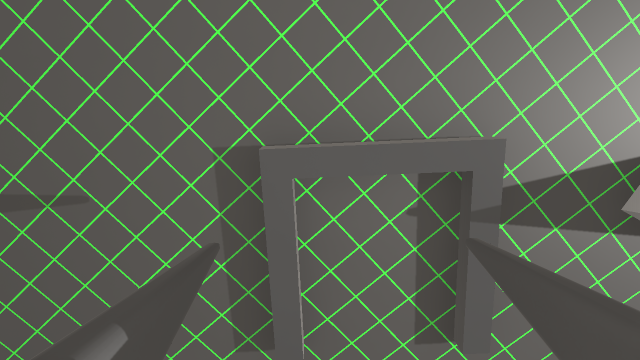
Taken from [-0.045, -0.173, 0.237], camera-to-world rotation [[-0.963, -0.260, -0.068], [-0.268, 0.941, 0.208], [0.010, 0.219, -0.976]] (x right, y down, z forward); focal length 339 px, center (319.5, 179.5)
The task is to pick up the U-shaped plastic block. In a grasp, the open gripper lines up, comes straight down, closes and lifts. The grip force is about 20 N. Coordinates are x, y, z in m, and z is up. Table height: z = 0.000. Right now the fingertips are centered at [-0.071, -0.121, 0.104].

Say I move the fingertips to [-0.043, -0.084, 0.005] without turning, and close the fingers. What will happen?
It's held firmly, and lifts cleanly.
